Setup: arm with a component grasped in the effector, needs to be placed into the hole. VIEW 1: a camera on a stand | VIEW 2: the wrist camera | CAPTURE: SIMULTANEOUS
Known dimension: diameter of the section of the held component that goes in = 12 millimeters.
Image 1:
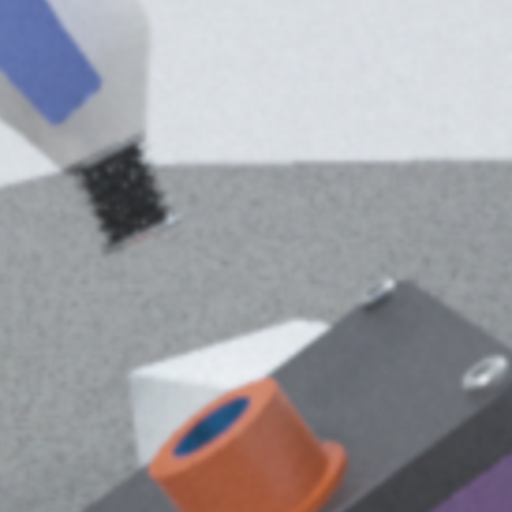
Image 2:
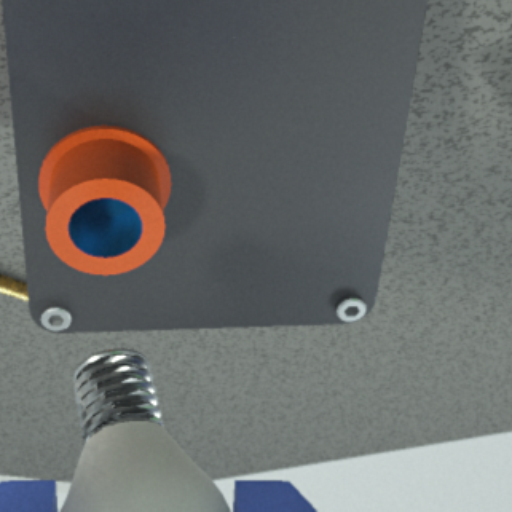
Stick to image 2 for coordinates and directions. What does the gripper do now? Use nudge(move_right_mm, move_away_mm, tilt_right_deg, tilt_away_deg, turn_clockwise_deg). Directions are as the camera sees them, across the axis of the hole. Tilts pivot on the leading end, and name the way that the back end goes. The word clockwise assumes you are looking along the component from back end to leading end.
nudge(-0.6, -7.4, -9, -13, 0)
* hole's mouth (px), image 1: (210, 426)
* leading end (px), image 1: (143, 238)
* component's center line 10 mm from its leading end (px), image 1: (110, 165)
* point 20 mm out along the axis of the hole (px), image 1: (121, 307)
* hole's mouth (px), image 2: (105, 228)
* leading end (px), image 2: (110, 369)
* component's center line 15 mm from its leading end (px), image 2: (129, 463)
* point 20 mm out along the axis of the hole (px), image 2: (106, 307)
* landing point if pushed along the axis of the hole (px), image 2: (109, 262)
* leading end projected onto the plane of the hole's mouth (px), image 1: (255, 391)
